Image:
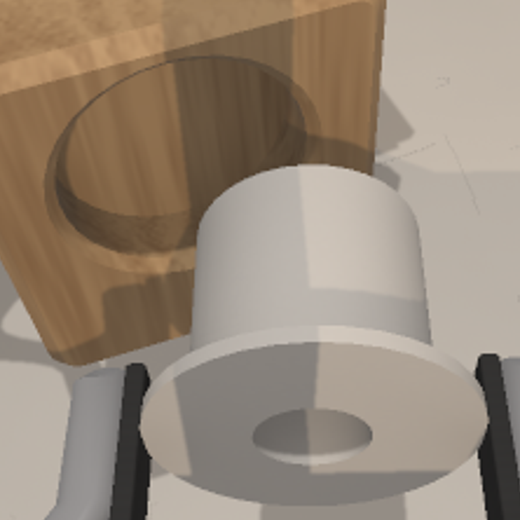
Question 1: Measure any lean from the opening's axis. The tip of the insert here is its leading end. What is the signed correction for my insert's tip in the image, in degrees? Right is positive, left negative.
-17.6°
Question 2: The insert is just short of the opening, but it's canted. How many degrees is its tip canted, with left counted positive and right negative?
-17.6°
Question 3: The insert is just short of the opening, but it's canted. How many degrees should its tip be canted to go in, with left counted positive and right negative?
+17.6°
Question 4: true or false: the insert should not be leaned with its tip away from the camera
true
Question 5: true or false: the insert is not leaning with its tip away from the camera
false
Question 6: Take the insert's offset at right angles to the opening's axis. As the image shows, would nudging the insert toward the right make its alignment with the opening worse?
Yes
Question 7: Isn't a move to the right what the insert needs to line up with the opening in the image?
No
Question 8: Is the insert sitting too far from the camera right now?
Yes
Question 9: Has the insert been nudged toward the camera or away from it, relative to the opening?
Away from it
